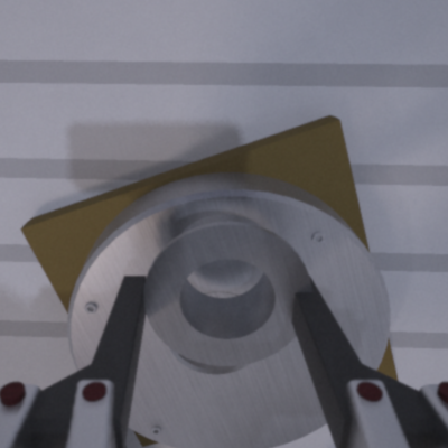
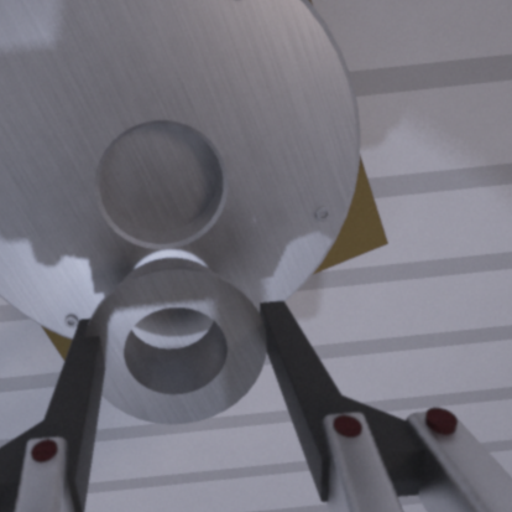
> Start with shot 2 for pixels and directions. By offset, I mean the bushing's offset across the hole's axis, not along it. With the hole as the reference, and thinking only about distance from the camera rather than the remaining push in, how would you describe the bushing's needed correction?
Closer to the camera

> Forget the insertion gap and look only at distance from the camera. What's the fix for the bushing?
Move it toward the camera.
